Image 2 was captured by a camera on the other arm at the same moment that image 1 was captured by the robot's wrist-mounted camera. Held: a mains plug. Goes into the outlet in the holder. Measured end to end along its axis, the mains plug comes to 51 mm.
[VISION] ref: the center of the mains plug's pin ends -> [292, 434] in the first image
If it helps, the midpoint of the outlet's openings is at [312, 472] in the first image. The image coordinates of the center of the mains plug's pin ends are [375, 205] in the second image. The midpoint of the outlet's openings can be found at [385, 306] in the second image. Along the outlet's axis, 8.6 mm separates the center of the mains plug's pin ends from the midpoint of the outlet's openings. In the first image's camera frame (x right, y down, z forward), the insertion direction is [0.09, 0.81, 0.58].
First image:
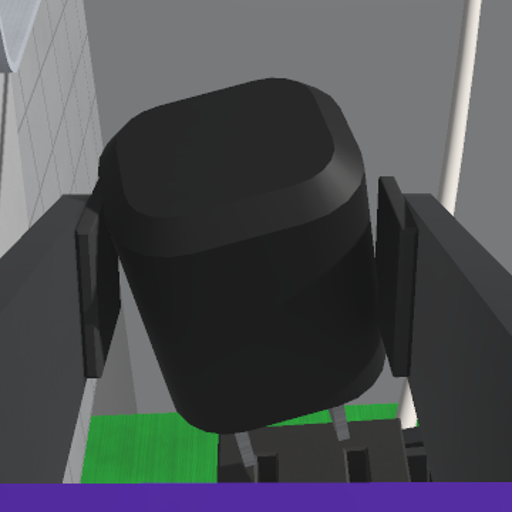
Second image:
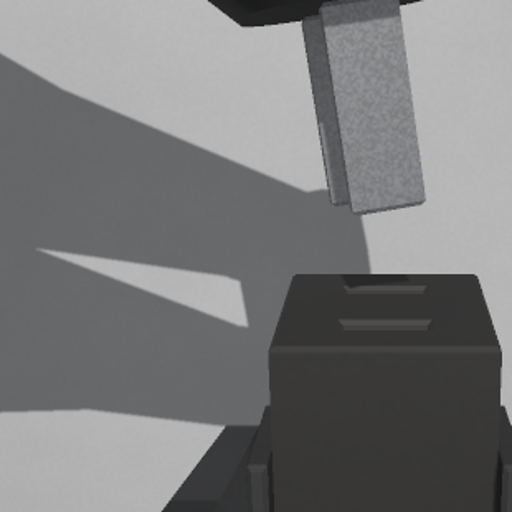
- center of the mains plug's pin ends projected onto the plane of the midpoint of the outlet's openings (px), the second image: [376, 300]
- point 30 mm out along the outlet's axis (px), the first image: [298, 307]
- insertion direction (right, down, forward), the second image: [0.00, 0.92, 0.39]
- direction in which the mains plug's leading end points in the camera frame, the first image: [0.17, 0.71, 0.69]

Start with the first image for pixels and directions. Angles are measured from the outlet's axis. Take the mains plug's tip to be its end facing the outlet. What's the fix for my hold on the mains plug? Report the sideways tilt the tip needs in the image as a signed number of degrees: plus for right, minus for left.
-4.6°

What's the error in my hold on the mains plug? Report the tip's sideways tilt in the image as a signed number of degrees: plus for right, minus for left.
4.6°

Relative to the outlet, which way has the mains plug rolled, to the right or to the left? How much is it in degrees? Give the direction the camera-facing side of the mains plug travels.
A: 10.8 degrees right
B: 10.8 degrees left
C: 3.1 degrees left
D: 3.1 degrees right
A

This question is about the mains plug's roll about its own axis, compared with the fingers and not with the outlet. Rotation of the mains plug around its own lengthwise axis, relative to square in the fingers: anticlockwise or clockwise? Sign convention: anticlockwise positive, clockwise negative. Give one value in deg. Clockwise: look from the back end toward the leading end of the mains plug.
11.7
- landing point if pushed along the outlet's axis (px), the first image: [296, 477]
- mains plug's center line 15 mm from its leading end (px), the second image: [349, 28]

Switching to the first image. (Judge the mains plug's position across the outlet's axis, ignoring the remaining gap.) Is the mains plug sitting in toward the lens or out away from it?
in

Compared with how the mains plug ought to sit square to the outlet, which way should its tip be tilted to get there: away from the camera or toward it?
Toward it

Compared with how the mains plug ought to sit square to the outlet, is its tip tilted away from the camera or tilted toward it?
Away from the camera
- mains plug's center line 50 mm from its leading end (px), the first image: [223, 149]

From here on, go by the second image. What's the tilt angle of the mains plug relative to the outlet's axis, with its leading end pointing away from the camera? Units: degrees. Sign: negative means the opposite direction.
-4.5

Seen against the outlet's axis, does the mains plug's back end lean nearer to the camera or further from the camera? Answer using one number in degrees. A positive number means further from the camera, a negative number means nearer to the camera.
4.5
